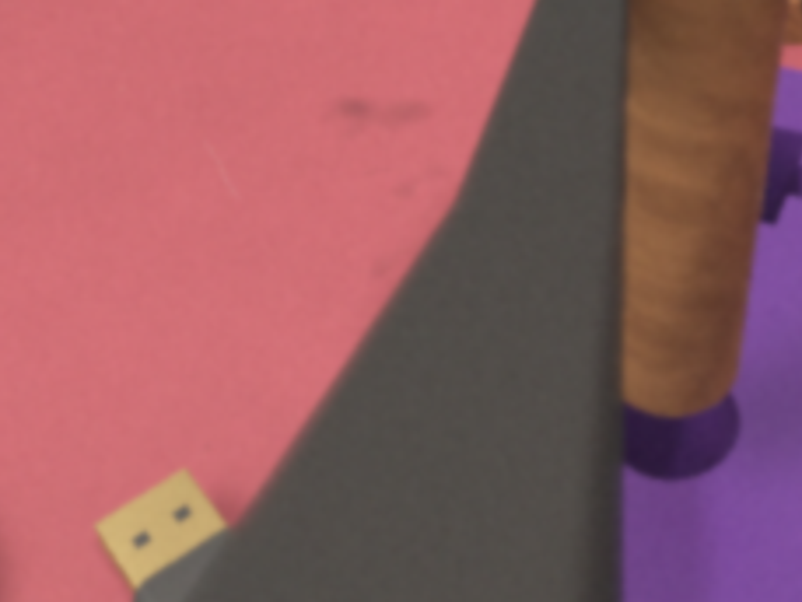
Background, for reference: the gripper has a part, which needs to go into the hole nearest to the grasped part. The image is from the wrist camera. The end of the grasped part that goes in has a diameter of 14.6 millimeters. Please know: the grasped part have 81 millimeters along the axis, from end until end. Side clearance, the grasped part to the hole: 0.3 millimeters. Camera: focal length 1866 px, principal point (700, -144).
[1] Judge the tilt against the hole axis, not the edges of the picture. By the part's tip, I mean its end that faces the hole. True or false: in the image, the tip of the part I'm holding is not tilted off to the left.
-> False

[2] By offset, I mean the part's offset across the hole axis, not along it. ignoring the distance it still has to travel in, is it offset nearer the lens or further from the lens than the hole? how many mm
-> nearer the lens, 3 mm

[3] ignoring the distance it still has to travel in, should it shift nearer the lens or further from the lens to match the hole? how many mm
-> further from the lens, 3 mm
